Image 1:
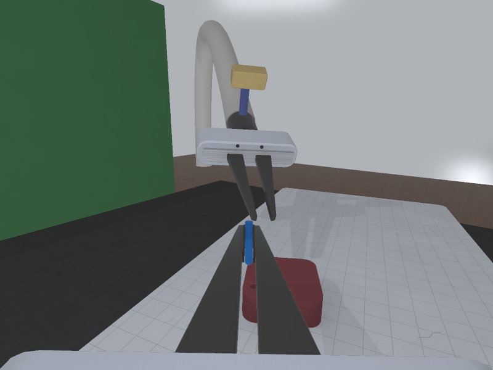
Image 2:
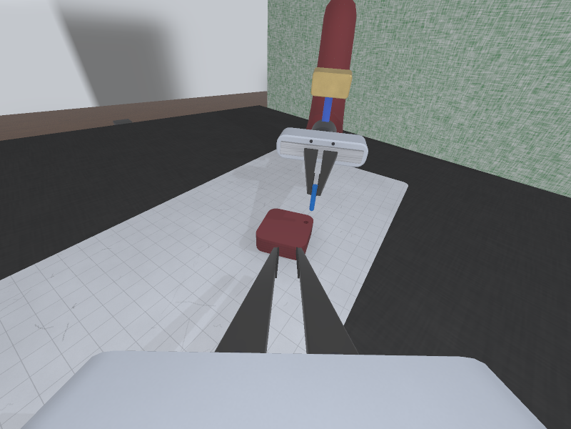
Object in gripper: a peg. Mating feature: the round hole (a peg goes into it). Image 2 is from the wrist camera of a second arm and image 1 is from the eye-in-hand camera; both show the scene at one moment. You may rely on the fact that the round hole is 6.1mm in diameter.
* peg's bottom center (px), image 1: [248, 264]
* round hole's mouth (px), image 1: [254, 285]
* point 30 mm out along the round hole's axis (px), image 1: [254, 251]
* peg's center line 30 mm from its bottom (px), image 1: [249, 228]
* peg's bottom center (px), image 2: [311, 210]
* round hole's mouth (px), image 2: [305, 221]
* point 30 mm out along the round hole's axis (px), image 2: [308, 202]
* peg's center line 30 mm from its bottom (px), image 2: [314, 189]
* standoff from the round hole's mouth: 18.6 mm
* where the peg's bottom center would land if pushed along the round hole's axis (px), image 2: [309, 222]
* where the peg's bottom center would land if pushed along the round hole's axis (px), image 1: [248, 285]
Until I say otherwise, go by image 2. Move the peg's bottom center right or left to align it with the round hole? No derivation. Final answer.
left
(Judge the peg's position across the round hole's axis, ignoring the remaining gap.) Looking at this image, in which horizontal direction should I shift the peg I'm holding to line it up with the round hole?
To the left.
